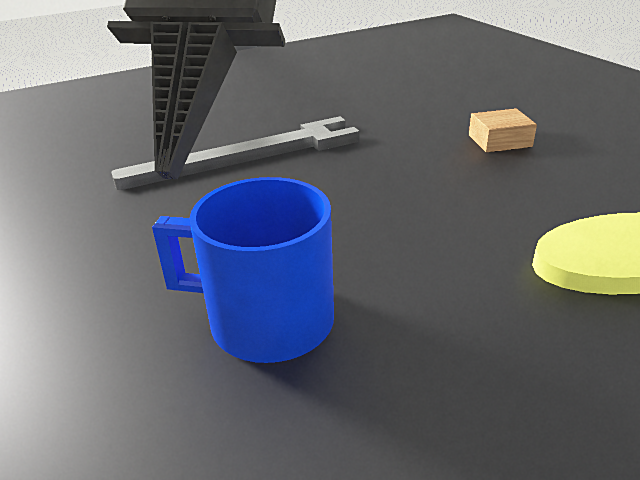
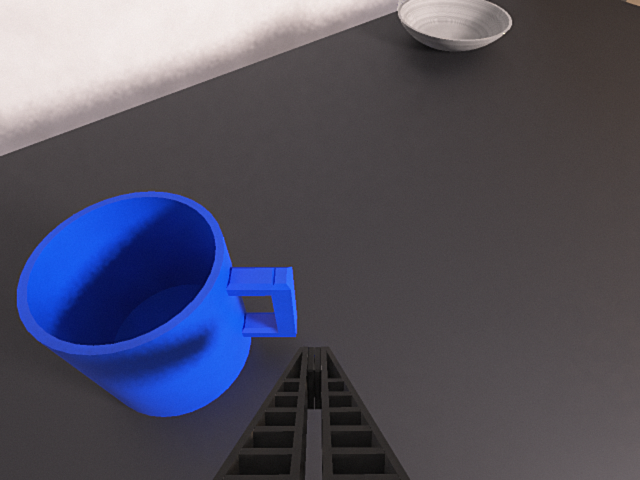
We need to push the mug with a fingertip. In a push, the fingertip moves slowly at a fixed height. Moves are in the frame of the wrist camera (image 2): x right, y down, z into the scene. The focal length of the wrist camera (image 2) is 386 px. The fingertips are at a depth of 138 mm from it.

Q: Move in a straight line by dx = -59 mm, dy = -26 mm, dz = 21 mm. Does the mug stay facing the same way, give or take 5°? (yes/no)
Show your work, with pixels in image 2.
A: The push goes from (314, 364) to (172, 283).
In image 2, it goes mostly left.
The center of mass is at (173, 314). Projected to the push's height, it's at (143, 267).
The push's line passes through the center of mass.
Pushing left, through the center of mass, slides it with almost no turn.
Answer: yes

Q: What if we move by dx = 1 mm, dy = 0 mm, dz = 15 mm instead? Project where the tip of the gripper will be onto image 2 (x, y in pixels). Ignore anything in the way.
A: (316, 352)

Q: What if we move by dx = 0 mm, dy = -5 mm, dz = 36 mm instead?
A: (315, 327)

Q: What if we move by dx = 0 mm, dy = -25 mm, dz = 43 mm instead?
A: (315, 282)

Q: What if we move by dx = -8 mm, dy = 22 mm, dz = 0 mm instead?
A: (291, 427)

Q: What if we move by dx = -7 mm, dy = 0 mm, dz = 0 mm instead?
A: (295, 364)

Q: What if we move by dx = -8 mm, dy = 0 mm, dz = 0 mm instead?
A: (292, 364)

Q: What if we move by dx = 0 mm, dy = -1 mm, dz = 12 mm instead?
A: (315, 351)

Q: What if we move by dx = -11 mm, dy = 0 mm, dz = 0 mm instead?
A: (283, 364)
